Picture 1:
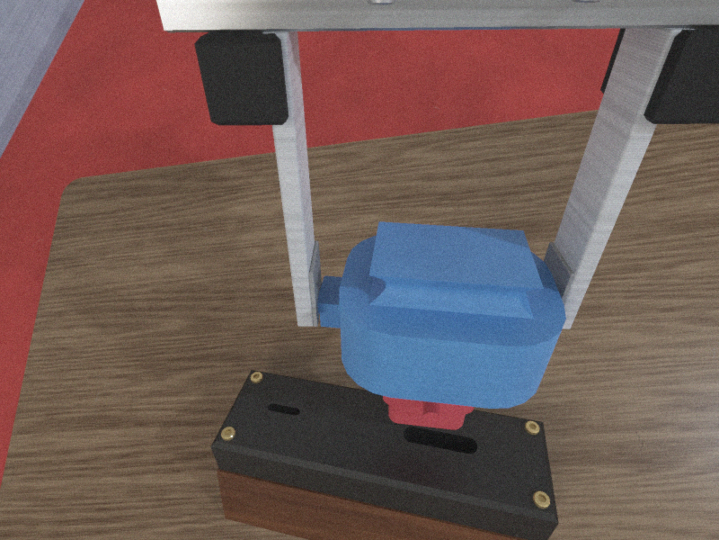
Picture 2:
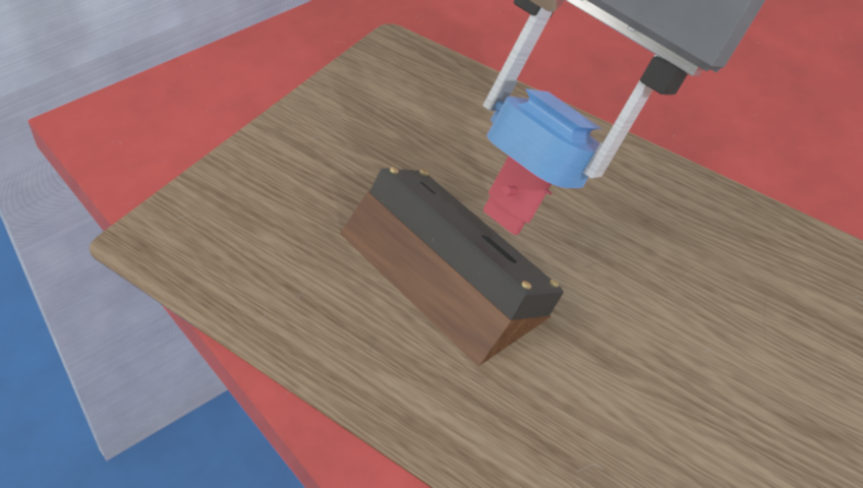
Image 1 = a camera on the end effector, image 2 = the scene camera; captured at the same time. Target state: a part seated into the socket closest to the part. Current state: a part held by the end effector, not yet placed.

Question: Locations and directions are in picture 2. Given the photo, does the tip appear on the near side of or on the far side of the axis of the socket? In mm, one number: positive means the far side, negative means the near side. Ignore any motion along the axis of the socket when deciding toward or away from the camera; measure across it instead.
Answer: 2.1
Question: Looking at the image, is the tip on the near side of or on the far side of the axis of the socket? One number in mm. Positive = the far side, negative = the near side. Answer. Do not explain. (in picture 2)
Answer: 2.1
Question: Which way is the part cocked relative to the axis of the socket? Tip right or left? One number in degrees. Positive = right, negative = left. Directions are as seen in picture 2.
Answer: 0
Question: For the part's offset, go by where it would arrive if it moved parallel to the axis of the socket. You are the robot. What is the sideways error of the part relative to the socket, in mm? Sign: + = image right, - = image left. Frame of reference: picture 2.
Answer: -6.8 mm
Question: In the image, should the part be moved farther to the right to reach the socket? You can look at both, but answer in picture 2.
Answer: Yes
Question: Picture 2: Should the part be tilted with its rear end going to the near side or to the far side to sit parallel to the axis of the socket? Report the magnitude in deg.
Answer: 0°
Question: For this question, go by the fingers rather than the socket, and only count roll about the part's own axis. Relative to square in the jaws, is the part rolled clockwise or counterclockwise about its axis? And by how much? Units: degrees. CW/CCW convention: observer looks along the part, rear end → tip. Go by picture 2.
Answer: clockwise, 7°
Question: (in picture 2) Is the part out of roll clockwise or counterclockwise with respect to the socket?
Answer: counterclockwise
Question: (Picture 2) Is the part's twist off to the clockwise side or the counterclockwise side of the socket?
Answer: counterclockwise
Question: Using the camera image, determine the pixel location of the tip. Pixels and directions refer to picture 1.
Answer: [425, 419]
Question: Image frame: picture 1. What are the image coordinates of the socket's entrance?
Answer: [439, 439]
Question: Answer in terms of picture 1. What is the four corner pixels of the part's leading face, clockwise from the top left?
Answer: [391, 409], [459, 417], [460, 430], [390, 422]
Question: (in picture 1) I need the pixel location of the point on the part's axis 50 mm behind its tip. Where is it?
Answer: [440, 322]
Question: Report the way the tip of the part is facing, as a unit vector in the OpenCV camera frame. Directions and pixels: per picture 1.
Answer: [0.01, 0.80, 0.60]
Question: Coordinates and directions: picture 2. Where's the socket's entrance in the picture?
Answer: [499, 248]
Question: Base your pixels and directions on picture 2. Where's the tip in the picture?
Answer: [500, 222]
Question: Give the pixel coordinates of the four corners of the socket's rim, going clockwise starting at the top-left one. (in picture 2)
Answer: [479, 235], [486, 235], [519, 262], [511, 263]
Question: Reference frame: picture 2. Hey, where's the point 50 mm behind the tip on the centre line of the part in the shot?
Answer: [541, 148]
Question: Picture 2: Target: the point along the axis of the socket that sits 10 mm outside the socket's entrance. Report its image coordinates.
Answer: [507, 234]
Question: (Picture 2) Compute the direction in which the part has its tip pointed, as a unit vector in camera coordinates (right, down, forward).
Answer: [-0.44, 0.82, 0.37]
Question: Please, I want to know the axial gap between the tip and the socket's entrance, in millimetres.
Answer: 13.8 mm
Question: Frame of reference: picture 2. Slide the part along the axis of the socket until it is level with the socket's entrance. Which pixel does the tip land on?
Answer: [489, 242]
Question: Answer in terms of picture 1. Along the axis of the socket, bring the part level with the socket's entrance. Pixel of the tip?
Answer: [421, 440]
